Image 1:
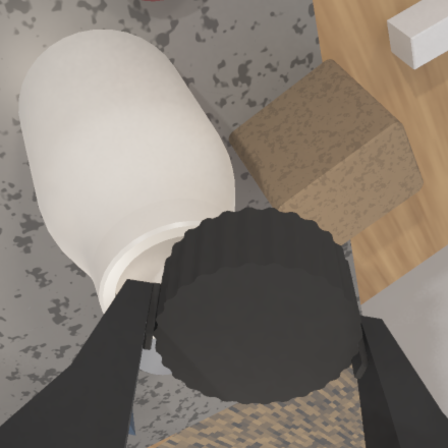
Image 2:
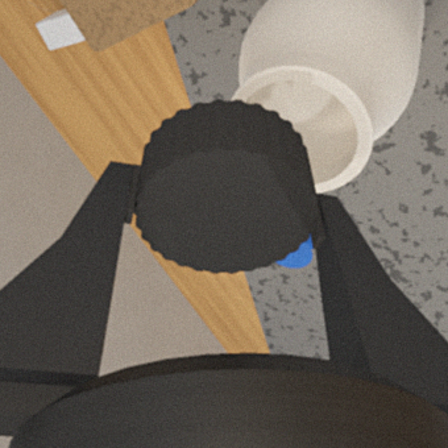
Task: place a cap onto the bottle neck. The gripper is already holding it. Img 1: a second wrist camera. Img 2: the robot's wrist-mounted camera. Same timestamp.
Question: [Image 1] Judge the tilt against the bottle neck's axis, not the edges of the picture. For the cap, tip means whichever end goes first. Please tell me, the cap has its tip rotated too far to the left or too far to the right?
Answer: Too far to the right.

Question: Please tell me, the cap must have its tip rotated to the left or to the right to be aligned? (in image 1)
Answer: To the left.

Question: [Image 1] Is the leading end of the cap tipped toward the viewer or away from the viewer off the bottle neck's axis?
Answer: Away

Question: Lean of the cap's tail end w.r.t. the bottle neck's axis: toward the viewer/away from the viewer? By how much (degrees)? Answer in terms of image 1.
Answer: Toward, 10 deg

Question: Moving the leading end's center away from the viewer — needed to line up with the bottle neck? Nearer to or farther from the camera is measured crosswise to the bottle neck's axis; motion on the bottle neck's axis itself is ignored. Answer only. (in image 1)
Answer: Yes
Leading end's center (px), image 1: (256, 285)
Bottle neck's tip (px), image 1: (180, 286)
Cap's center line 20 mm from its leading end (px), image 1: (258, 339)
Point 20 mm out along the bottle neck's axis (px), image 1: (201, 336)
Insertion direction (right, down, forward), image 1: [-0.37, -0.70, 0.61]
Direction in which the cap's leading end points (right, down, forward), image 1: [-0.02, -0.69, 0.72]
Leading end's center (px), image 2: (225, 168)
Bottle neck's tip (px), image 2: (295, 136)
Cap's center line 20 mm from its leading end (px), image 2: (226, 216)
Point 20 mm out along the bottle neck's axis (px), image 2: (279, 173)
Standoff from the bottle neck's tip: 1.4 cm
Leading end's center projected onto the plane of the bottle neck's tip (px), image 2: (239, 144)
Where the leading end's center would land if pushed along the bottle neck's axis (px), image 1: (238, 253)

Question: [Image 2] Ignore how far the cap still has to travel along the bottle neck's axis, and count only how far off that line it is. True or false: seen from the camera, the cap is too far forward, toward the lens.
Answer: False

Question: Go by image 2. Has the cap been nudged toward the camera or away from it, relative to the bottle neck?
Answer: Away from it
